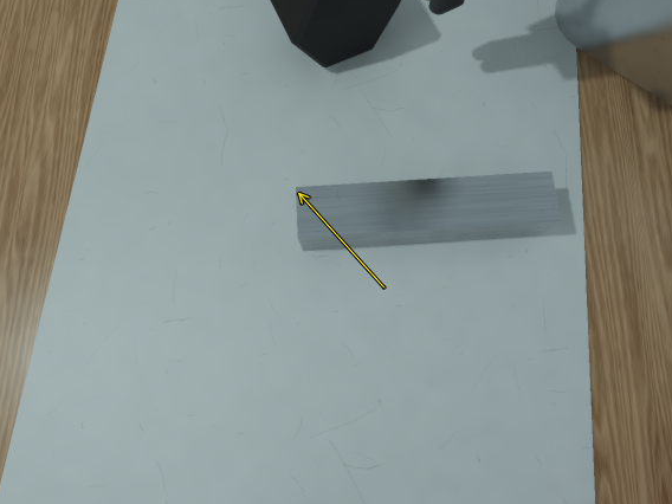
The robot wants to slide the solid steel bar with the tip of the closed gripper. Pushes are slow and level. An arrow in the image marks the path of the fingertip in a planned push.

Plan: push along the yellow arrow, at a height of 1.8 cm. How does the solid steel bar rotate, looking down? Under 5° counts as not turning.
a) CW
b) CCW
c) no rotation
a
